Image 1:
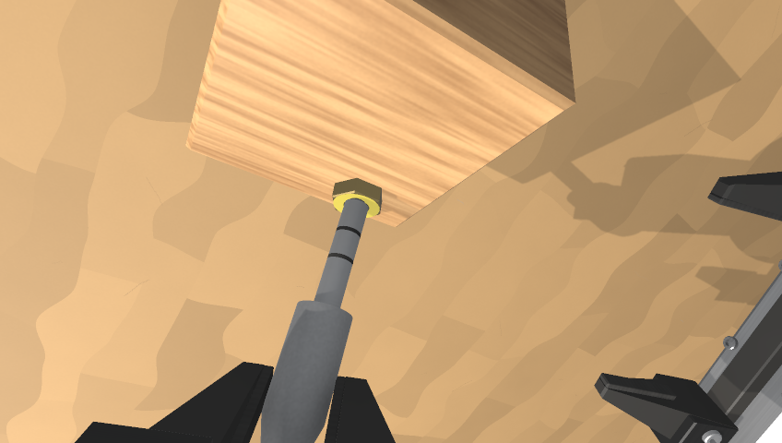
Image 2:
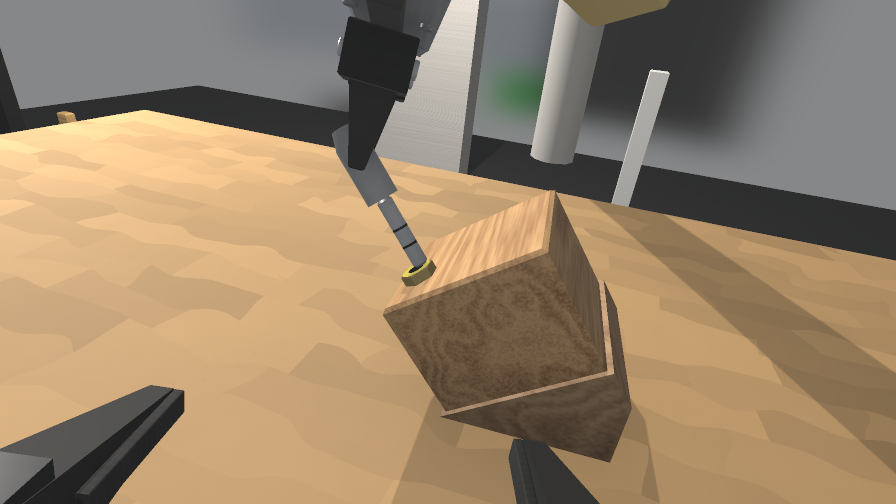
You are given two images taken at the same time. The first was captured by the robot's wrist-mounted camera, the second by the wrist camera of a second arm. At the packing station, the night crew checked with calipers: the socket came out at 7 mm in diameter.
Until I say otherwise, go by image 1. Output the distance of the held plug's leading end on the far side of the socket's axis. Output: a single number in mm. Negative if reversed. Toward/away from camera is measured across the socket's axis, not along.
-3
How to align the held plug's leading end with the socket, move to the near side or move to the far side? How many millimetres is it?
Far side, 3 mm
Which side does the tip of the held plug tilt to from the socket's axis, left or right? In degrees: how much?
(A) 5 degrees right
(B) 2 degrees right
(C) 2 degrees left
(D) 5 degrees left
A
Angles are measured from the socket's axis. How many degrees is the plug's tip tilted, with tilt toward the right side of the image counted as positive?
5°
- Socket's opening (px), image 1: (356, 206)
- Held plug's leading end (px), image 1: (357, 202)
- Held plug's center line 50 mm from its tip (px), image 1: (297, 402)
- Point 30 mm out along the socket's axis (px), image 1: (336, 315)
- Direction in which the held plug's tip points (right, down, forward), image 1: [0.21, -0.86, 0.47]
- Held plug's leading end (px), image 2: (421, 264)
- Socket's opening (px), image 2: (416, 268)
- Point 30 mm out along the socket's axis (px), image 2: (377, 203)
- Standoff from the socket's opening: 0 mm
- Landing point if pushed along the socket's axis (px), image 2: (421, 265)
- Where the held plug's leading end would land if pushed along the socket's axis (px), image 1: (357, 201)
